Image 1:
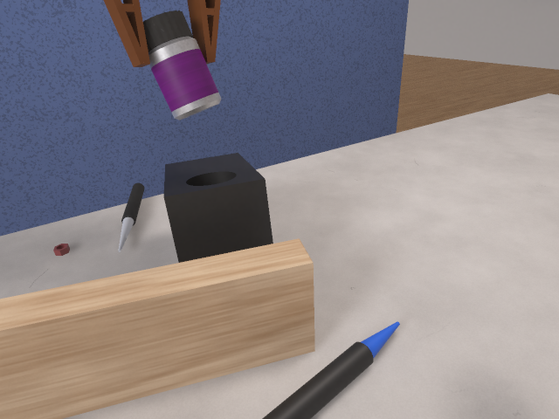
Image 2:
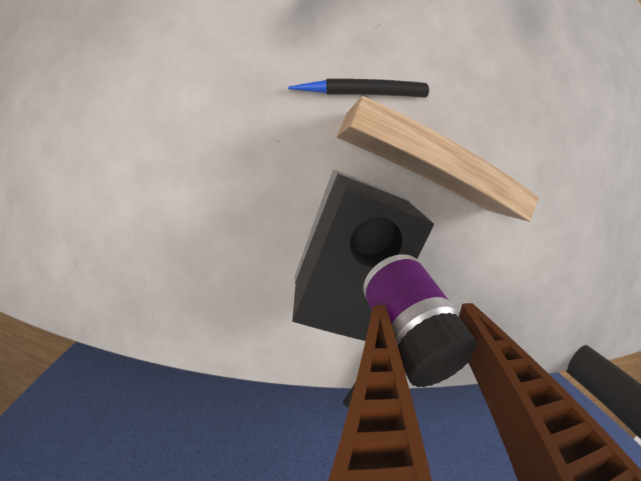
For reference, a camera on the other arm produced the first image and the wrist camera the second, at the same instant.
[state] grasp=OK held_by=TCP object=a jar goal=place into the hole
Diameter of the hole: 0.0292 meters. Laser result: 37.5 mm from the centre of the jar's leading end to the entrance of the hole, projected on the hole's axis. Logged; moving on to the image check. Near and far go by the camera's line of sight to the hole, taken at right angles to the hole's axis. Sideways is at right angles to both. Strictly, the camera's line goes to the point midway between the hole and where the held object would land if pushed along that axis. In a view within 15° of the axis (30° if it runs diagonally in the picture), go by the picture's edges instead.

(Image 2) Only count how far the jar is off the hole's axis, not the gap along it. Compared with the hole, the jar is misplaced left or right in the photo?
Left

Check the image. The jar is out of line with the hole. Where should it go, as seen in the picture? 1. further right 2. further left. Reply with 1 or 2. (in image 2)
1

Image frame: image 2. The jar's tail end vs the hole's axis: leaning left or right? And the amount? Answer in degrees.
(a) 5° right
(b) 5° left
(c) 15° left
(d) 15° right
a

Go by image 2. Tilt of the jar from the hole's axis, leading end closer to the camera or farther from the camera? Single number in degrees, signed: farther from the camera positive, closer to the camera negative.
-15

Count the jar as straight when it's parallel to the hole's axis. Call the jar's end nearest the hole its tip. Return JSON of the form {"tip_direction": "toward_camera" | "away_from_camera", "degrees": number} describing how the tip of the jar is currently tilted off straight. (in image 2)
{"tip_direction": "toward_camera", "degrees": 15}

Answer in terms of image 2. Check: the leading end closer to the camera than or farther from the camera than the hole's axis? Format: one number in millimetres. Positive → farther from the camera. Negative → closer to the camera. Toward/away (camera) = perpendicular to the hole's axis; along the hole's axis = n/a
0.8
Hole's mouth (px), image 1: (211, 178)
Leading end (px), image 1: (199, 111)
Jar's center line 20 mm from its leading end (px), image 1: (183, 75)
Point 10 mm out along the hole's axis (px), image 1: (208, 161)
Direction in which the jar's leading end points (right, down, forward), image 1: [0.37, 0.88, 0.29]
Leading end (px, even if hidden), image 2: (391, 278)
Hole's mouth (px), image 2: (376, 243)
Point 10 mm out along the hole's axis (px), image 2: (380, 250)
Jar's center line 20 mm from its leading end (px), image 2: (411, 309)
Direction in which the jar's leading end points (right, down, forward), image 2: [-0.22, -0.53, 0.82]
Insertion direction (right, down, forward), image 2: [-0.03, -0.37, 0.93]
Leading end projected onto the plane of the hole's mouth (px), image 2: (375, 245)
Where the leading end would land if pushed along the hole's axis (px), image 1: (211, 177)
